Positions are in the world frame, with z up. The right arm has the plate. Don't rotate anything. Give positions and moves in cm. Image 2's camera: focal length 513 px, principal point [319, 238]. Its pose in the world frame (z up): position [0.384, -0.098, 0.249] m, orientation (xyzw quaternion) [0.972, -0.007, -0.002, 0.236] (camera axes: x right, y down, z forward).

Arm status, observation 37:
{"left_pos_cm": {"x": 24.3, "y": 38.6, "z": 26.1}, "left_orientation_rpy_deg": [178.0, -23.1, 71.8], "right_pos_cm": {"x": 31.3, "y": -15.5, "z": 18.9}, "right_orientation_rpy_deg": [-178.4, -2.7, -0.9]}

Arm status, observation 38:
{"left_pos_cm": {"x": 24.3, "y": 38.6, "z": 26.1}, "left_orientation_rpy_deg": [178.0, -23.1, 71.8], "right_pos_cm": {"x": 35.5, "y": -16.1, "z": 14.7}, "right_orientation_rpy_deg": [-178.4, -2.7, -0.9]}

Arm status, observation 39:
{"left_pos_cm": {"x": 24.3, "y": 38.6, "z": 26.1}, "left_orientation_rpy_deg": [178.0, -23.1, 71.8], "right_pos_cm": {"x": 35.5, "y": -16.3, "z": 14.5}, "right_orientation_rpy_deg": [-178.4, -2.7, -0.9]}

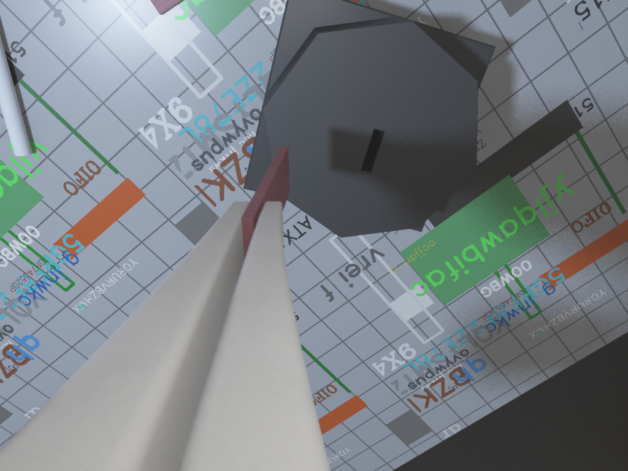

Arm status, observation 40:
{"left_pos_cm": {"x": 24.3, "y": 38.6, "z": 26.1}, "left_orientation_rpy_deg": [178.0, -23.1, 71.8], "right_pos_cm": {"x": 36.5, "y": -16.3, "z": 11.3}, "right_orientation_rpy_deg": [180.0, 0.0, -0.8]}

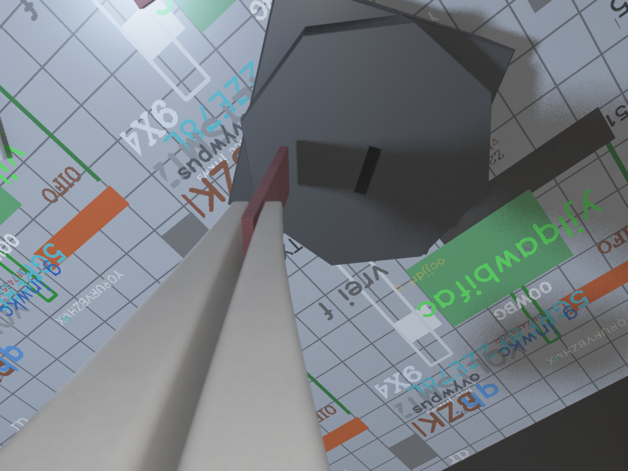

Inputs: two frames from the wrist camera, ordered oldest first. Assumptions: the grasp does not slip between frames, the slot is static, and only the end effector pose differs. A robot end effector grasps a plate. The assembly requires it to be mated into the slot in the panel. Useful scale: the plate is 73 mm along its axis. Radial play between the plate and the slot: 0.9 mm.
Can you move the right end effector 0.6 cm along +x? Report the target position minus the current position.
{"x": 0.6, "y": 0.0, "z": 0.0}

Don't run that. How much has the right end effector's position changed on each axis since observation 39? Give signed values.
{"x": 1.0, "y": 0.0, "z": -3.2}

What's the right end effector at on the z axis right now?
11.3 cm

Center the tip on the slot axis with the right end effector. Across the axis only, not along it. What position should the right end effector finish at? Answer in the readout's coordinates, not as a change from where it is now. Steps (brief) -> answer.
Now at {"x": 36.5, "y": -16.3, "z": 11.3}
Move by {"x": 3.3, "y": -0.5, "z": 0.0}
x: 36.5 + 3.3 = 39.8
y: -16.3 - 0.5 = -16.8
z: 11.3 + 0.0 = 11.3
Final answer: {"x": 39.8, "y": -16.8, "z": 11.3}
